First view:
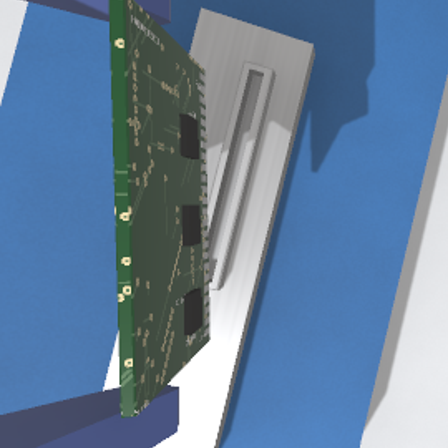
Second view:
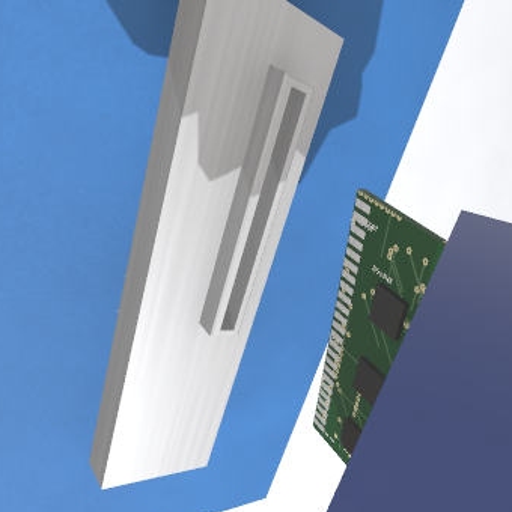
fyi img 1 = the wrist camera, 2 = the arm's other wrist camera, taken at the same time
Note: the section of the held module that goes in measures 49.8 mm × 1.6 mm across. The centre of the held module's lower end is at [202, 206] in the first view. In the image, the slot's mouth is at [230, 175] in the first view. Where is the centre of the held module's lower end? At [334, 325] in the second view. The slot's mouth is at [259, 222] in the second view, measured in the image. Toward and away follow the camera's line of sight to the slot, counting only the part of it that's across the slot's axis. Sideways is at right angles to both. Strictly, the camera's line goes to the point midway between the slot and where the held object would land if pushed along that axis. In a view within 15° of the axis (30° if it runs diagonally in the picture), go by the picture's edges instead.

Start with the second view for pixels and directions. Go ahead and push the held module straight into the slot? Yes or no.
No. Turn the held module 13° clockwise, as seen from its back end. Shift the held module 5 mm up in the image and 5 mm toward the camera. Then guide it straight in.
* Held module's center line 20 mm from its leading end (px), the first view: [168, 207]
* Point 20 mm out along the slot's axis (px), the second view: [312, 267]
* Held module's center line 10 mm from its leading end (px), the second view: [367, 356]
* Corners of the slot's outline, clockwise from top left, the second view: [291, 86], [306, 93], [233, 330], [219, 330]
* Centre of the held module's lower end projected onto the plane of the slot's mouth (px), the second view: [258, 256]
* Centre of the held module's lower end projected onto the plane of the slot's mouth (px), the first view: [232, 206]
